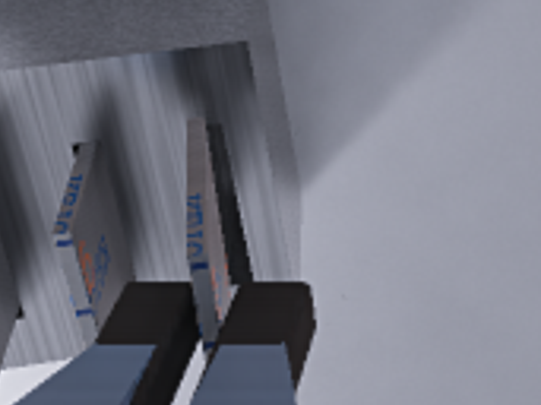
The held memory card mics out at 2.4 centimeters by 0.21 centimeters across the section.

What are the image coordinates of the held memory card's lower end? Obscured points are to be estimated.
[208, 200]

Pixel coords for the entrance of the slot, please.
[224, 207]

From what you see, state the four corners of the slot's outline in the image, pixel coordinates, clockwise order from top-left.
[193, 127], [222, 123], [254, 282], [227, 286]

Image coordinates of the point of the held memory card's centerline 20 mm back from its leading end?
[211, 286]

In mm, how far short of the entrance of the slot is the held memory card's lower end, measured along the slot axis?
5.5 mm

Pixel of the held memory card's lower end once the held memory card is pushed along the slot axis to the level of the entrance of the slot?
[211, 177]

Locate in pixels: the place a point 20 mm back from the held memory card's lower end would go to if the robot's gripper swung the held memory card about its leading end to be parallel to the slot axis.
[196, 295]

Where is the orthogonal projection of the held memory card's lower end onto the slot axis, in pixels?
[222, 230]

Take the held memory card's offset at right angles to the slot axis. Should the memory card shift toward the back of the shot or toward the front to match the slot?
Toward the back

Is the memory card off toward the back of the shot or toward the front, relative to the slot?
Toward the front

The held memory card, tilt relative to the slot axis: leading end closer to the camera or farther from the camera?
farther

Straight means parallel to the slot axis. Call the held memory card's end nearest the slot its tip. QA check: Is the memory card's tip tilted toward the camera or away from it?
The tip is tilted 3.5° away from the camera.

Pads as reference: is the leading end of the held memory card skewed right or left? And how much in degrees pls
16.7 degrees left

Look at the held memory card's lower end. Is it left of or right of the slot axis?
left

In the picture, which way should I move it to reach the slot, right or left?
right

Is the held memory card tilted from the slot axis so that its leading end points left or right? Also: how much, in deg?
4.4 degrees left

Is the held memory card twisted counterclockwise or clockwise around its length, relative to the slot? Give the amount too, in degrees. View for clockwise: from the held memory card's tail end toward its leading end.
2.4 degrees clockwise

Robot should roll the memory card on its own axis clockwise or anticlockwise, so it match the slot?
anticlockwise

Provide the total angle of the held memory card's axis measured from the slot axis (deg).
5.6
